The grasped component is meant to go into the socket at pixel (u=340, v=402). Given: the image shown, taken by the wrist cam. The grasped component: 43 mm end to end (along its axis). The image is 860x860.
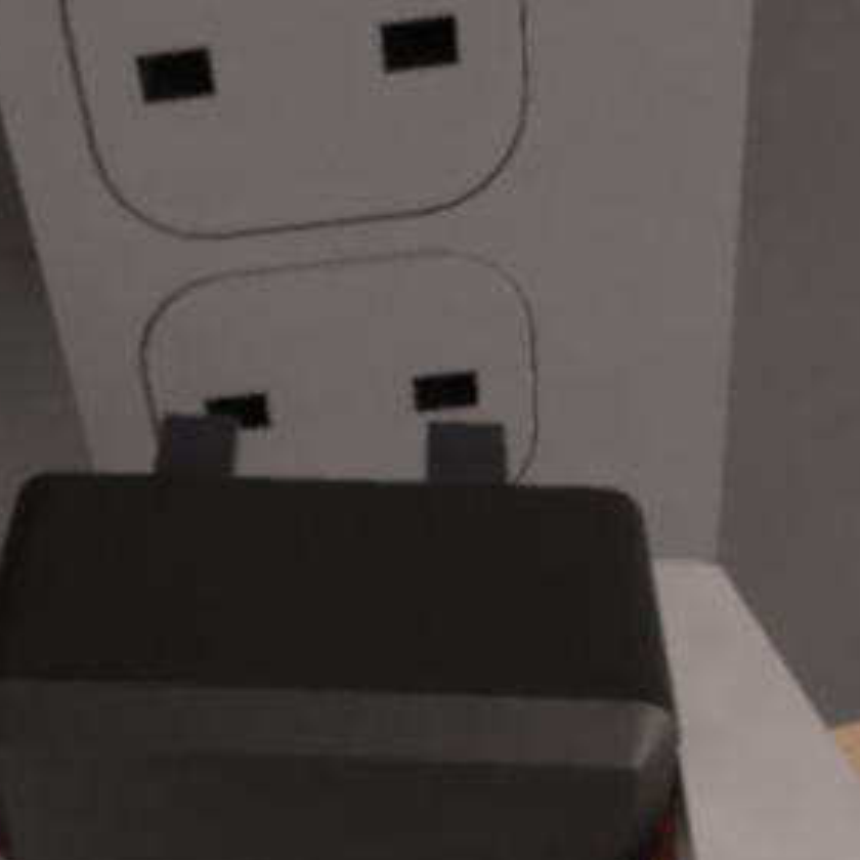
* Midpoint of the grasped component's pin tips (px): (332, 434)
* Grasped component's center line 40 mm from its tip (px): (314, 788)
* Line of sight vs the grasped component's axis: 35°
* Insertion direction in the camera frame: [0.03, -0.69, 0.72]

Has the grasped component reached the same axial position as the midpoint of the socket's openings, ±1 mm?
No
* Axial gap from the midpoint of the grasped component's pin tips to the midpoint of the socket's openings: 30.2 mm

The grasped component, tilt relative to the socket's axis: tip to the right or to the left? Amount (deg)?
Right, 2°

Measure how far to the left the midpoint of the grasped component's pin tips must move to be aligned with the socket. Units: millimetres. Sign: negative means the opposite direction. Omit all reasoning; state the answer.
-0.8

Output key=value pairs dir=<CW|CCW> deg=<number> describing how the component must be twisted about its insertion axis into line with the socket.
dir=CCW deg=8

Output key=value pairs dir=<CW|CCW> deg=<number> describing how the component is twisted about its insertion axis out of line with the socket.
dir=CW deg=8

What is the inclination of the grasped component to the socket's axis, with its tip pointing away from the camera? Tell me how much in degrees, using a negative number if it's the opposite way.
-1

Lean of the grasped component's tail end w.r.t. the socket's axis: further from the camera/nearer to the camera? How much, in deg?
Further, 1°

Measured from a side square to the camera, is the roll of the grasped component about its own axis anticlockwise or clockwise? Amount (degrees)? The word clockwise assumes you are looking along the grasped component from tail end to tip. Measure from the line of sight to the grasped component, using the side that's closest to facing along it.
Anticlockwise, 1°

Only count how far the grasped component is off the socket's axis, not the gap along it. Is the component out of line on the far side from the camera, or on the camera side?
On the camera side, 16.5 mm.
